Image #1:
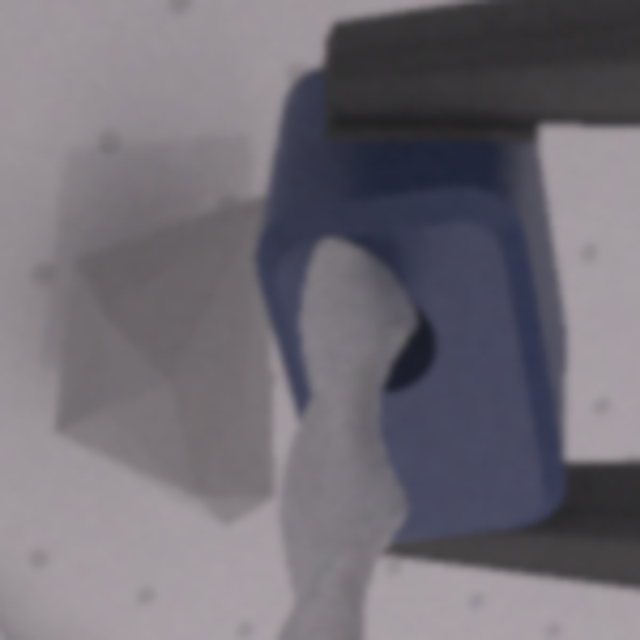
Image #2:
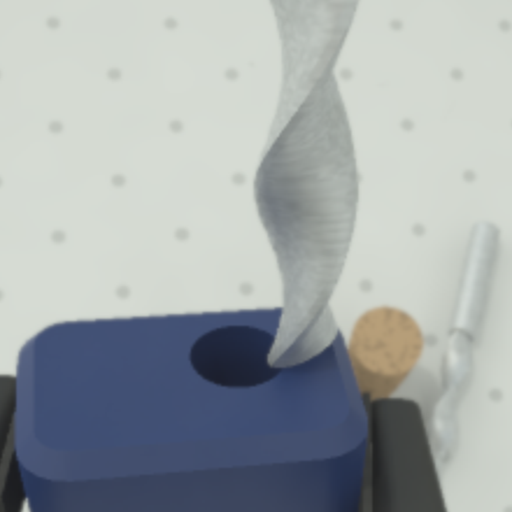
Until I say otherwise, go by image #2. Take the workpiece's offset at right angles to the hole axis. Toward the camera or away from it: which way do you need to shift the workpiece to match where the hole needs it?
Toward
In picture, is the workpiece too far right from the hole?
Yes
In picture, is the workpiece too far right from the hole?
Yes
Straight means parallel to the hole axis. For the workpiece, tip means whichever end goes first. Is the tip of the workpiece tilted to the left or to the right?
The tip is tilted to the right.
